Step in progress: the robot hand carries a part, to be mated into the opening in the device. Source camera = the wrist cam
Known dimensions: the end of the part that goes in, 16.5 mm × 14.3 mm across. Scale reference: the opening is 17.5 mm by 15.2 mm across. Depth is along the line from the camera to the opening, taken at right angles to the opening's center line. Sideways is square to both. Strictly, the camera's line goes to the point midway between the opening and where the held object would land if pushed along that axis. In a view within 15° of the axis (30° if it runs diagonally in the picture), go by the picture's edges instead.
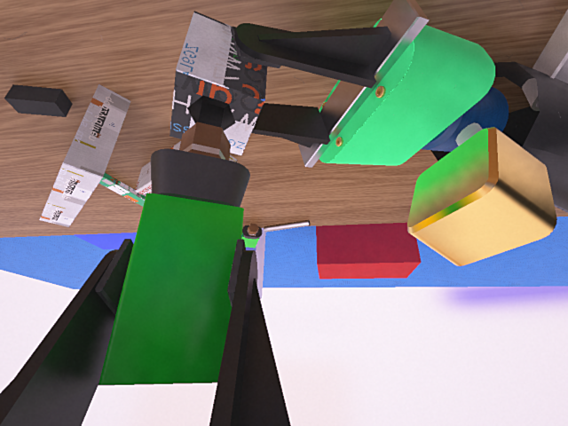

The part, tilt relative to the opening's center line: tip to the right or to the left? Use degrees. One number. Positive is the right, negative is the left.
-1
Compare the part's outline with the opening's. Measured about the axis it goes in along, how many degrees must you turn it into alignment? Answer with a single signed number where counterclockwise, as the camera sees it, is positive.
-3 degrees
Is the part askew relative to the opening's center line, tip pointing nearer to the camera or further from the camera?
nearer
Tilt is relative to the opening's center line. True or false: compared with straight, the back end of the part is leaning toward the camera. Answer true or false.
false
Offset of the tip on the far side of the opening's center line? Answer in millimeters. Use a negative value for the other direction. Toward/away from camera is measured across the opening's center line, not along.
+1.8
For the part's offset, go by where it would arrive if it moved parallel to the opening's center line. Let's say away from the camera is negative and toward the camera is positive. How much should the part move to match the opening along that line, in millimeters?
+1.8 mm
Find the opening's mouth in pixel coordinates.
(212, 115)
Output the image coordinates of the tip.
(207, 138)
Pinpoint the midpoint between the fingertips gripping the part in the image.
(191, 257)
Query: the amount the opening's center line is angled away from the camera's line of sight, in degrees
44 deg
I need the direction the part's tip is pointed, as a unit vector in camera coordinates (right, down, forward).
[0.01, -0.90, 0.44]
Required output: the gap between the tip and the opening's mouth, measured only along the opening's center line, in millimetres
9.3 mm
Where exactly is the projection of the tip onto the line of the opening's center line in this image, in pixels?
(208, 134)
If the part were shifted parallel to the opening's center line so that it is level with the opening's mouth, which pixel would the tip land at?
(211, 119)
